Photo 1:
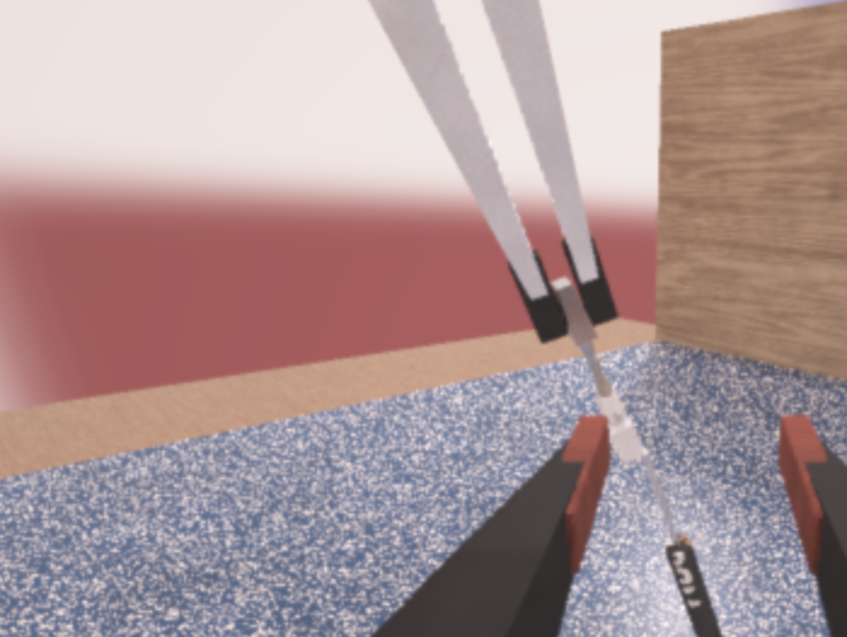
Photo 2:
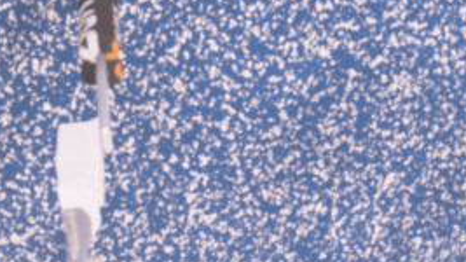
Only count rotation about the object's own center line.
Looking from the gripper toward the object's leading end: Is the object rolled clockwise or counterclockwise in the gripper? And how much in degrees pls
Counterclockwise, 7°

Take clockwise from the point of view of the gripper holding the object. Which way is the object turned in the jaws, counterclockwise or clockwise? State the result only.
Counterclockwise

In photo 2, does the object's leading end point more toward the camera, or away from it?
Away
